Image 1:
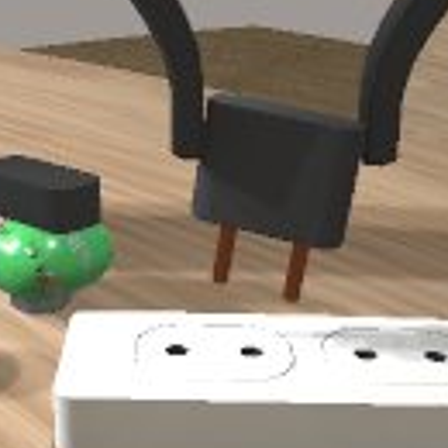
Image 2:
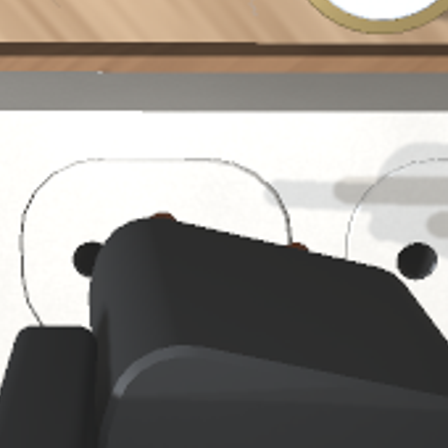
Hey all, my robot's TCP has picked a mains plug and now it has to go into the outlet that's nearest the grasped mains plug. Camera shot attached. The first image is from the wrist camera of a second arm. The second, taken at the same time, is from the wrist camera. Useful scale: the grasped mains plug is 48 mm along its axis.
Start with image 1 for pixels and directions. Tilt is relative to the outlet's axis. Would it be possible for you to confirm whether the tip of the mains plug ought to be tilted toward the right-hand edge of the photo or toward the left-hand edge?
It ought to be tilted toward the right-hand edge.
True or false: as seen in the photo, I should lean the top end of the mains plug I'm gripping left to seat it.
True
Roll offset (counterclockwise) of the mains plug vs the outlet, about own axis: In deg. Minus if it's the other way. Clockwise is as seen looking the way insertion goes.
-16
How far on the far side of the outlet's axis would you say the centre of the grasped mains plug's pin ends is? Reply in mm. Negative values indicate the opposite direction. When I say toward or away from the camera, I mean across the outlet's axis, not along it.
9.8
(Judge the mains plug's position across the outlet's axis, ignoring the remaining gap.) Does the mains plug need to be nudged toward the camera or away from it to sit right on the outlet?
Toward it
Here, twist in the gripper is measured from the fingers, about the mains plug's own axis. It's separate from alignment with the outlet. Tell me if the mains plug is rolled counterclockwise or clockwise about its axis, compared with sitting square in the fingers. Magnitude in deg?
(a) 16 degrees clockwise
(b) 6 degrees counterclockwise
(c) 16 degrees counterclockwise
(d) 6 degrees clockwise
a
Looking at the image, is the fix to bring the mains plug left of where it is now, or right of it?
The fix is to bring it left.
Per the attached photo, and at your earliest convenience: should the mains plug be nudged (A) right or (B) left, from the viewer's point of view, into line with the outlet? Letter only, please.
B
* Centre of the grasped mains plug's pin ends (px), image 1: (254, 290)
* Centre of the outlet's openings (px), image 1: (214, 350)
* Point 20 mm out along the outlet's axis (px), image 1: (217, 277)
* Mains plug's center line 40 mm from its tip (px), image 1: (282, 140)
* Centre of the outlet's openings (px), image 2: (156, 260)
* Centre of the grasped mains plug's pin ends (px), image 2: (228, 240)
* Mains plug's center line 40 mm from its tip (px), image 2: (296, 407)
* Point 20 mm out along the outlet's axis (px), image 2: (151, 325)
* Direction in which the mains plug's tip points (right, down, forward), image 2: [-0.12, -0.28, 0.95]
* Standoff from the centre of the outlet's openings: 13.0 mm
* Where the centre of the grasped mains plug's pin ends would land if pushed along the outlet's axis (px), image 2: (225, 204)
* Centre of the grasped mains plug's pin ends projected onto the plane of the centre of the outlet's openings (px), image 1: (252, 336)
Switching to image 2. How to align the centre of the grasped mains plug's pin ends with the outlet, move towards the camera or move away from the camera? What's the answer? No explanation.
Away
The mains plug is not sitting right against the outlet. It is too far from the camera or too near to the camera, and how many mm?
Too near to the camera, by 9.0 mm.
